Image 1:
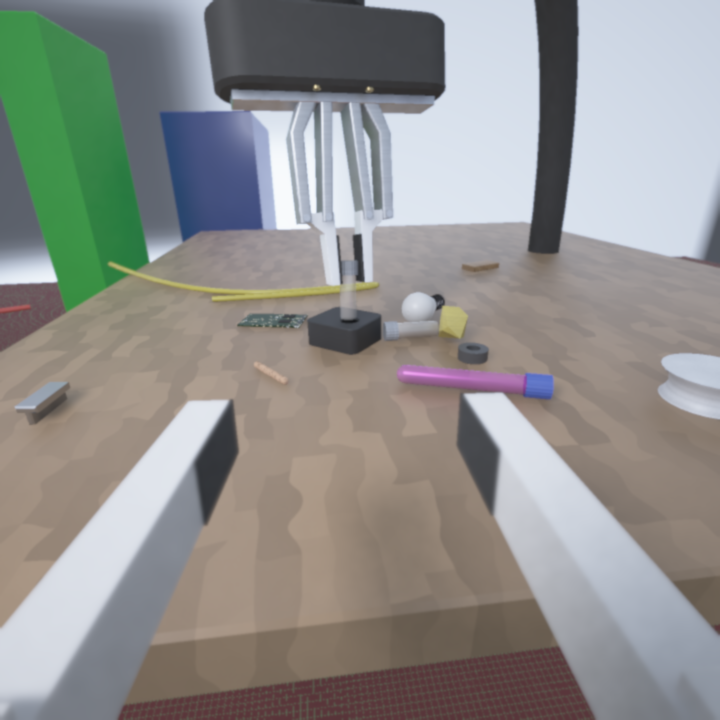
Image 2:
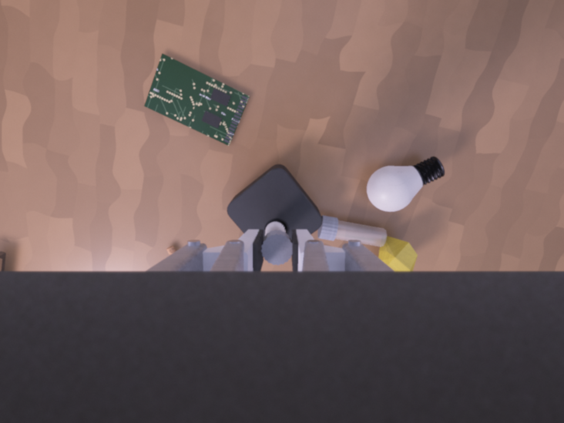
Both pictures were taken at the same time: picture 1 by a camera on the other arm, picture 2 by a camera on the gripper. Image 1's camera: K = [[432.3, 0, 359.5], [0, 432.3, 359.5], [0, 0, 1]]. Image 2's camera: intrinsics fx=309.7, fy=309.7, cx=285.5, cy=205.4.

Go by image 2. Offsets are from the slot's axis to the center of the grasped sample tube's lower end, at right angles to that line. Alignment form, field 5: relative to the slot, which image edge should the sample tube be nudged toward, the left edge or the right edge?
Right edge
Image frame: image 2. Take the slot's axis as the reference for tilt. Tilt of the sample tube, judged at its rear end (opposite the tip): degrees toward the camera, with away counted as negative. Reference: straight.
8°
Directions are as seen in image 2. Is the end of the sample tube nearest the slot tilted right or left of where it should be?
left
